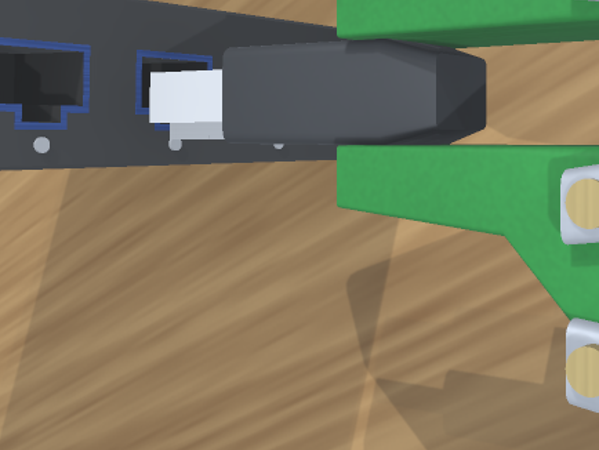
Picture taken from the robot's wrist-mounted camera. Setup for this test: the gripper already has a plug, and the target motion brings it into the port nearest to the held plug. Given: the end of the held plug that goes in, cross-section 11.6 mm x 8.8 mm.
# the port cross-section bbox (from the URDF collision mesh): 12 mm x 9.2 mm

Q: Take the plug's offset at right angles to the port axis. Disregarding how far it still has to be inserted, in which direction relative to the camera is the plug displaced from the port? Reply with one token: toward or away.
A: toward
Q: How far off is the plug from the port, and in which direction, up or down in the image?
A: 2.1 mm down
